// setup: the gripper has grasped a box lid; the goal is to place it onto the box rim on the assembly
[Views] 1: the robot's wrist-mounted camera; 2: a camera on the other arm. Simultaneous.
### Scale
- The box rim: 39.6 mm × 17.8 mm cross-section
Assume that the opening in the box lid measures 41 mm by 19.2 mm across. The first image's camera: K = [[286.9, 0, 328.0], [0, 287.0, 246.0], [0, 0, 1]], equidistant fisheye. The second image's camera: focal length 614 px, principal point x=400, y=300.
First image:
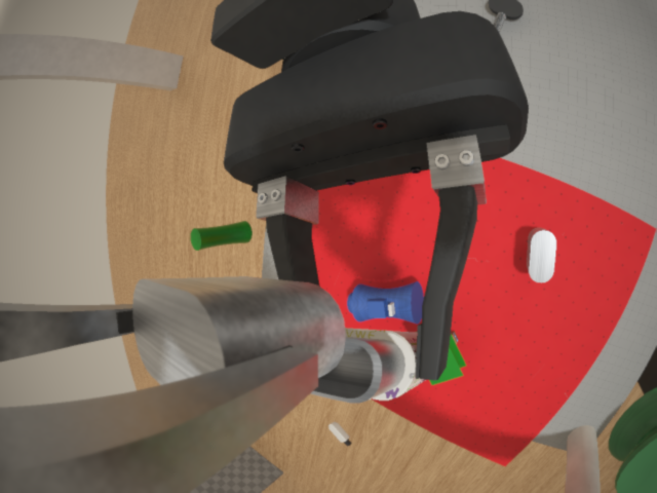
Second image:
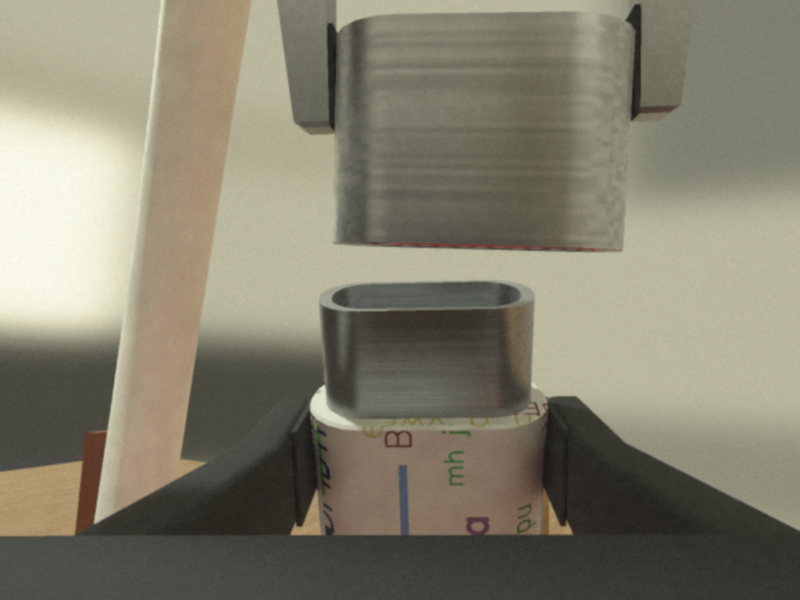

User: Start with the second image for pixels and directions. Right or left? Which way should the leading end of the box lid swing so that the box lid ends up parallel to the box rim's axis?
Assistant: Right
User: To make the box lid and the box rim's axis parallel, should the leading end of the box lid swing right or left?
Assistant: Right
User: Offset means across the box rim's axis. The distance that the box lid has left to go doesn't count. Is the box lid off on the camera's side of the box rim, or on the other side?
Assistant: the camera's side
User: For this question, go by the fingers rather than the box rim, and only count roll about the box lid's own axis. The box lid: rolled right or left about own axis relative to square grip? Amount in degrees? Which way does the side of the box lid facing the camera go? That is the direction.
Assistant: 0 degrees
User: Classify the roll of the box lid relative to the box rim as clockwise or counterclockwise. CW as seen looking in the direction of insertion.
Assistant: Clockwise
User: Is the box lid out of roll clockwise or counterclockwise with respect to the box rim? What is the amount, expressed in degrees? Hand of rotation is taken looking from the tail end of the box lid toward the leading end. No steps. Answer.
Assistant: Clockwise, 4 degrees
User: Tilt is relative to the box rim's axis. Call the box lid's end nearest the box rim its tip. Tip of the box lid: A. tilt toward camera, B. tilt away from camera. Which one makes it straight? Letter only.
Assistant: B
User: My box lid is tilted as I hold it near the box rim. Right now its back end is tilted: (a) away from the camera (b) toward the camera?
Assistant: a
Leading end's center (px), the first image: x=274, y=322
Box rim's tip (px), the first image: x=317, y=365
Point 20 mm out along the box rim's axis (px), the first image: x=269, y=369
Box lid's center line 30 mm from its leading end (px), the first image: x=173, y=340
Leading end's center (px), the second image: x=473, y=248
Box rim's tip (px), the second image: x=425, y=294
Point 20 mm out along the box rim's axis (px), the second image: x=423, y=185
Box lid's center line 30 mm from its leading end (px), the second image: x=481, y=57
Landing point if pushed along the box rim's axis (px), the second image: x=473, y=313
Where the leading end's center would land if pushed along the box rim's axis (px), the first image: x=299, y=325
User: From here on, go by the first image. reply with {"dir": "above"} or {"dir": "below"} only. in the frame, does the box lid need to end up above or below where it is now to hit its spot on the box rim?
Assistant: {"dir": "below"}
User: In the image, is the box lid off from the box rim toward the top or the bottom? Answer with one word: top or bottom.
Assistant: top
